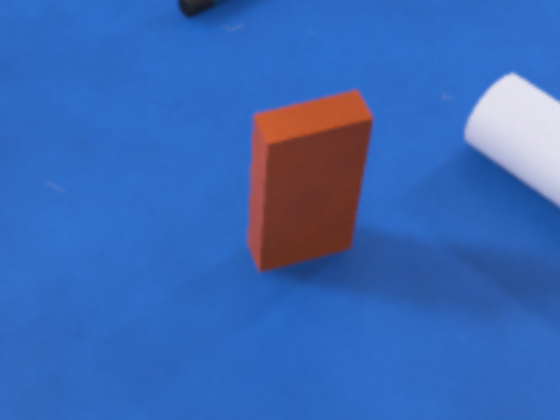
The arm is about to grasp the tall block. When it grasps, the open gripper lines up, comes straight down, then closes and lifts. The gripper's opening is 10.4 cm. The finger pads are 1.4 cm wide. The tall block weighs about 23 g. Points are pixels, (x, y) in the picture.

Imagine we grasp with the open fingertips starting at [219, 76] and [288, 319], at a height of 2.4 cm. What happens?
It's held firmly, and lifts cleanly.
